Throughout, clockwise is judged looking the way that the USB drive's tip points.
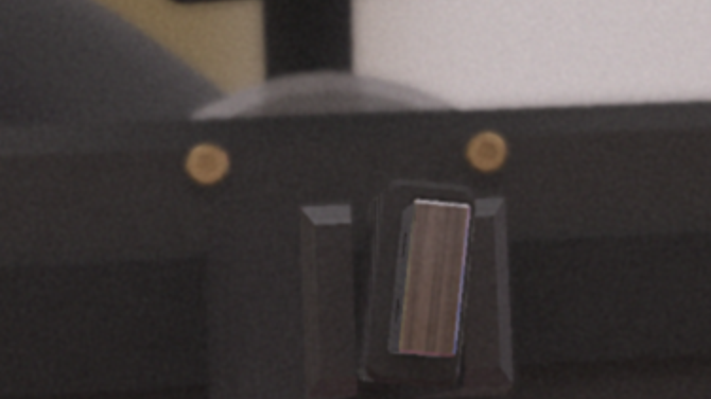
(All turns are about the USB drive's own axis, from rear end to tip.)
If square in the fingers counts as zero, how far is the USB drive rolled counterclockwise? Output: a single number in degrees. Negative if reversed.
+8
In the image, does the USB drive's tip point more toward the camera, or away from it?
toward
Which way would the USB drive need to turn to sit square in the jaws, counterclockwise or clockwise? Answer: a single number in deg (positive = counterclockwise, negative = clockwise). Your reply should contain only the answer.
-8
